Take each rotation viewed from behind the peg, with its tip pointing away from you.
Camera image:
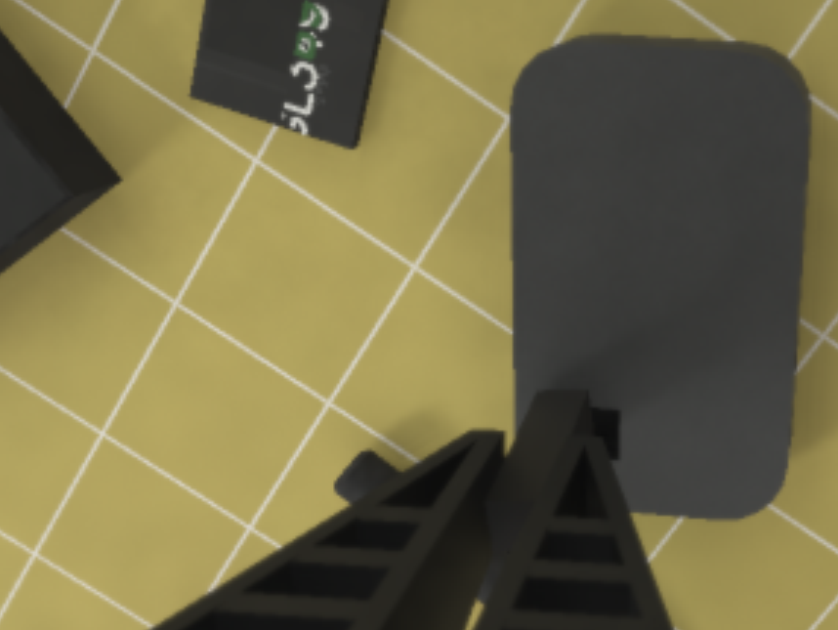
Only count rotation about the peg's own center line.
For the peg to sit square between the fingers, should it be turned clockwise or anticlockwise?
Clockwise
